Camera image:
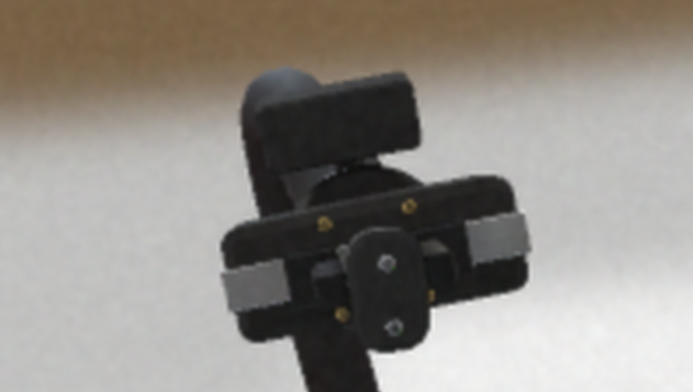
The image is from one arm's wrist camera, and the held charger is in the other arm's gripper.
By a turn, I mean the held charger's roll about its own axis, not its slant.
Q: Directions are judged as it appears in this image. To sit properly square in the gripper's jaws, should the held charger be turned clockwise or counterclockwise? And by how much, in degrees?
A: 5° counterclockwise

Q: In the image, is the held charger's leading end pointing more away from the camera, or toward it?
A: toward
